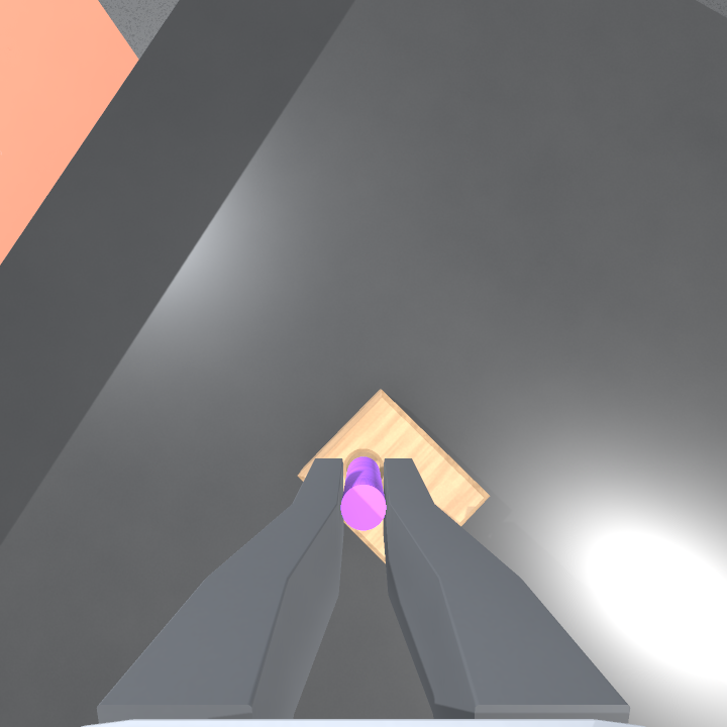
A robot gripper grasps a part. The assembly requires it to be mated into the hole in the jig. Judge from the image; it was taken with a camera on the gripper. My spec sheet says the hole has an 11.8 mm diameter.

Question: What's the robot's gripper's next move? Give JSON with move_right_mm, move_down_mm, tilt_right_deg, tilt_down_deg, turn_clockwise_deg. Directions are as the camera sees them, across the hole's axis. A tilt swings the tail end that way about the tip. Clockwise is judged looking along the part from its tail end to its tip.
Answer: {"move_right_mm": 0.0, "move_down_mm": 0.2, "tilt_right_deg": 0, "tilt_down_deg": 0, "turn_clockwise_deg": 0}
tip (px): (363, 473)
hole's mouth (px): (363, 469)
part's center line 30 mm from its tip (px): (363, 500)
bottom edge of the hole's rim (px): (363, 487)
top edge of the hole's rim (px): (363, 452)
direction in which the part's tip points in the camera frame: [0.00, 0.05, 1.00]
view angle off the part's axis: 13°
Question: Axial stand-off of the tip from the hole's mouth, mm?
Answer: Can't tell exactly when looking along the axis: about 0 to 12 mm. A side view would settle it.
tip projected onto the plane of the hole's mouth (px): (363, 469)
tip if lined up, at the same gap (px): (363, 473)
